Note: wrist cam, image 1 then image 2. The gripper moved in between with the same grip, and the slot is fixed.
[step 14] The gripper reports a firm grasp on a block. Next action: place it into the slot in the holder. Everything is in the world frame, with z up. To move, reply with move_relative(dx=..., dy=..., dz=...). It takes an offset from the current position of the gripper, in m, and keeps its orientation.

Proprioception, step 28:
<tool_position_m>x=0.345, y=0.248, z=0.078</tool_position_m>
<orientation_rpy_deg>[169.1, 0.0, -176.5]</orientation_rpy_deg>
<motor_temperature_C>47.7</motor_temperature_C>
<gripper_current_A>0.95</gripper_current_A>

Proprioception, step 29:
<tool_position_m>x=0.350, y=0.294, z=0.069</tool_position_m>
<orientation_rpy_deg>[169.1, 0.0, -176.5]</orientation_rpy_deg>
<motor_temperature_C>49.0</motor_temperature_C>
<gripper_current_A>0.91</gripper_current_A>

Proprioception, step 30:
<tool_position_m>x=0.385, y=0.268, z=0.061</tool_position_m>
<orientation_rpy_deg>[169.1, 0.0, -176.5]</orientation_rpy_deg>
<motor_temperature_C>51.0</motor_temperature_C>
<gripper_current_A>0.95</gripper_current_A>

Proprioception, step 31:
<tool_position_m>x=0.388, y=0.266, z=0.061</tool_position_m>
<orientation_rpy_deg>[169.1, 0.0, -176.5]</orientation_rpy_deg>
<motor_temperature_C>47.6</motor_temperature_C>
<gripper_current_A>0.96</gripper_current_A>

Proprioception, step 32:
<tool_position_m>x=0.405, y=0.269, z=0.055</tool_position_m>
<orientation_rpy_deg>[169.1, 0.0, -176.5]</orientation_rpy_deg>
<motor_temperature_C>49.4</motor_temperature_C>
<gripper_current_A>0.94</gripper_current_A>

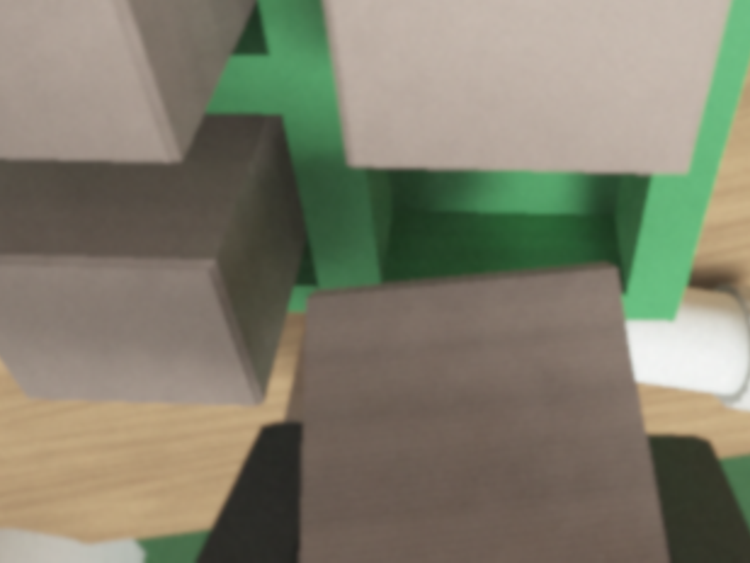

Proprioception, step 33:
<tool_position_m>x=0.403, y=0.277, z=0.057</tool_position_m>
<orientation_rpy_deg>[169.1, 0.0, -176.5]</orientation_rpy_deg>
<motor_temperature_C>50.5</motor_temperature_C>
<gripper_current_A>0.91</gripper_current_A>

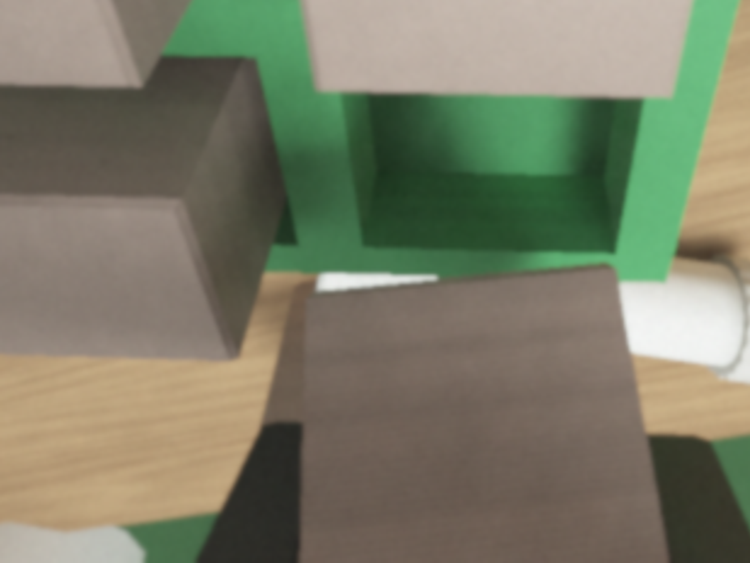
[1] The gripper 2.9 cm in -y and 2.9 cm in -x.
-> move_relative(dx=-0.029, dy=-0.029, dz=0.000)
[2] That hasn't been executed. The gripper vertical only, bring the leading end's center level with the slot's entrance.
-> move_relative(dx=0.000, dy=0.000, dz=-0.014)
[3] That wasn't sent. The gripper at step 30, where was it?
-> x=0.385, y=0.268, z=0.061
